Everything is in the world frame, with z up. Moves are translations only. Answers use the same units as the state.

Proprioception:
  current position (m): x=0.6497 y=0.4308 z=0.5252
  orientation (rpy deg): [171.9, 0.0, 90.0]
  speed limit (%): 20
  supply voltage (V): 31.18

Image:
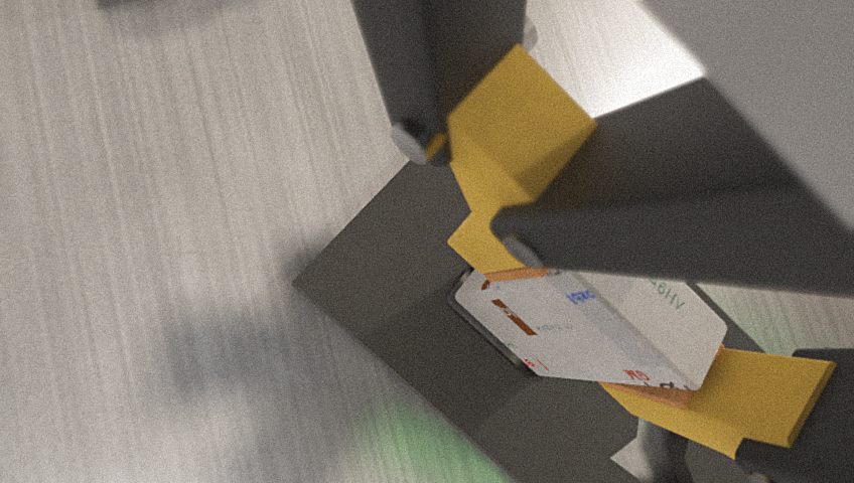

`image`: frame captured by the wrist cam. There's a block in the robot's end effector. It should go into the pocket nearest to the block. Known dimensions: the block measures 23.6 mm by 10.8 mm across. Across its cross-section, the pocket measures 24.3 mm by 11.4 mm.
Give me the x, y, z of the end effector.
x=0.6497 y=0.4308 z=0.5252
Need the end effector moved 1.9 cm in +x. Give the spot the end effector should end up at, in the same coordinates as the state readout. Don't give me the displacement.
x=0.6687 y=0.4308 z=0.5252
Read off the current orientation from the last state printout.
[171.9, 0.0, 90.0]
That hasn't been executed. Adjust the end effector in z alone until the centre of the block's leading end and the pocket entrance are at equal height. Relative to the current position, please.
x=0.0000 y=0.0000 z=-0.0012
